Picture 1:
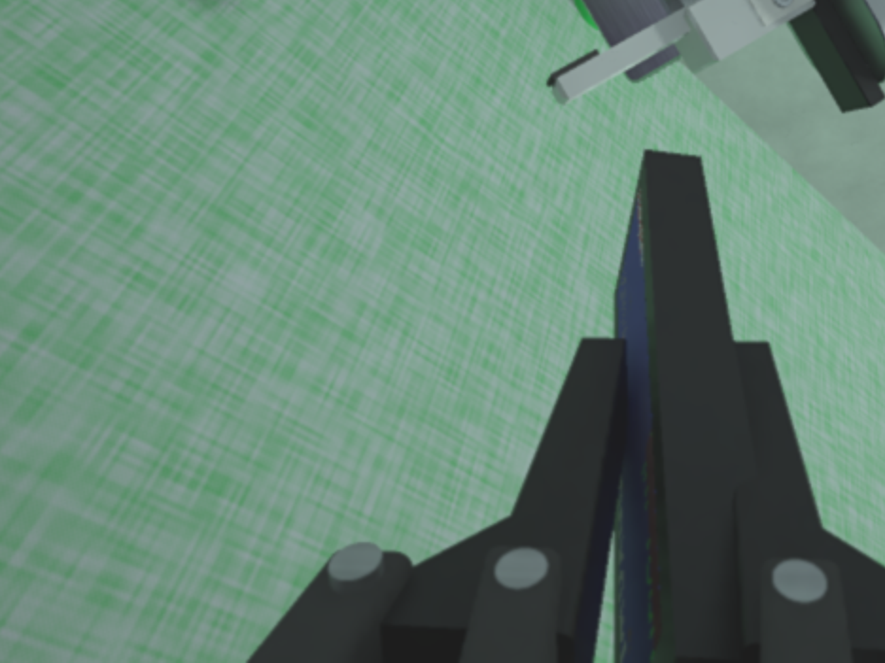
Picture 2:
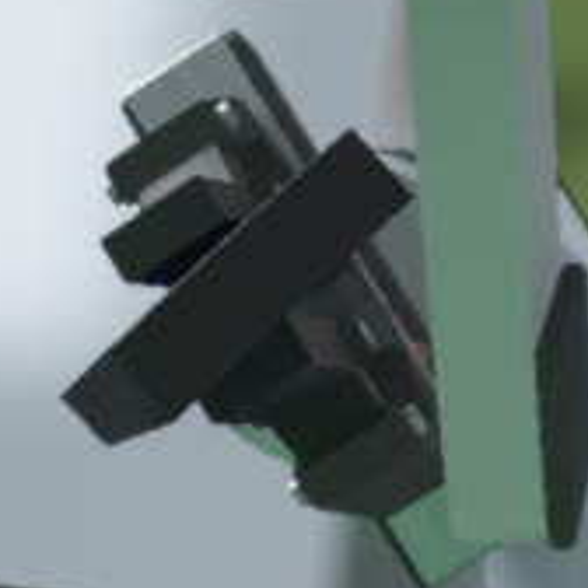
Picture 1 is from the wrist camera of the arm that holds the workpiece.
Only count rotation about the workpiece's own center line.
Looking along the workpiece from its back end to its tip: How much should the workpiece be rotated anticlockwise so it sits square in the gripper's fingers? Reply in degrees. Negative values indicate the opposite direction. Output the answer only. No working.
12

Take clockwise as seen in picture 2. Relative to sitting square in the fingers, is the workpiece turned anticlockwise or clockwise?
anticlockwise

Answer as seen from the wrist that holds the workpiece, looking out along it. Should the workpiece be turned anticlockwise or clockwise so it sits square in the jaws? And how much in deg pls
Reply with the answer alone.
anticlockwise, 12°
